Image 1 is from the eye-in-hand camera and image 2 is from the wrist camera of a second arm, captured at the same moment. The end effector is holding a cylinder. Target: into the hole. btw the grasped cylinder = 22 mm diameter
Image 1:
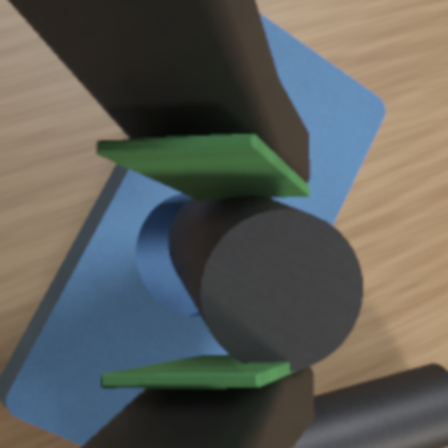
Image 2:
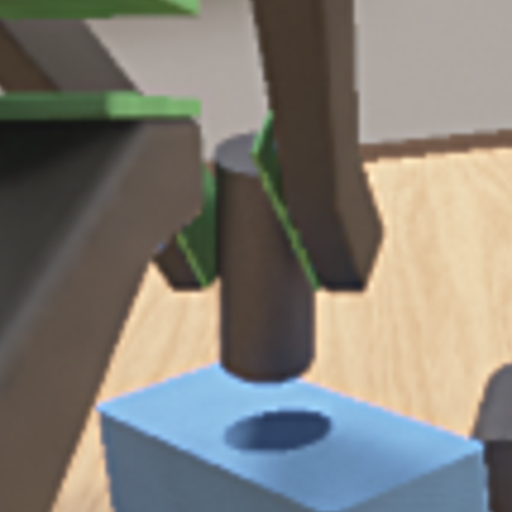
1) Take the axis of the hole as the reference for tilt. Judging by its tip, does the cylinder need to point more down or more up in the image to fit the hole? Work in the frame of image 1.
down

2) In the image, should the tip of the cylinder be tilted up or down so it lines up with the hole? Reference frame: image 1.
down

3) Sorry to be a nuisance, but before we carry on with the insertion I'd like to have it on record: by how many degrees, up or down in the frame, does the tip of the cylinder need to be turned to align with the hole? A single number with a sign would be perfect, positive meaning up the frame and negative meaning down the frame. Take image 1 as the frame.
-9°

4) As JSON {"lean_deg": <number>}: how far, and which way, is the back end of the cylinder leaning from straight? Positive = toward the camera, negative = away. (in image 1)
{"lean_deg": 13}

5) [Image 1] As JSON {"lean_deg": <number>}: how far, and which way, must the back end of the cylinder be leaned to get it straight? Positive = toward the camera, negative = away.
{"lean_deg": -13}

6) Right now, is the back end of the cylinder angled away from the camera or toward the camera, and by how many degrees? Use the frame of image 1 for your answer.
Toward the camera, 13 degrees

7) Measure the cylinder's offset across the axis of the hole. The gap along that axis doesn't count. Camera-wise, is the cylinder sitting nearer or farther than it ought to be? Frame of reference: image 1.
farther

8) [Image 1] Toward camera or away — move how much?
0.7 mm toward the camera.
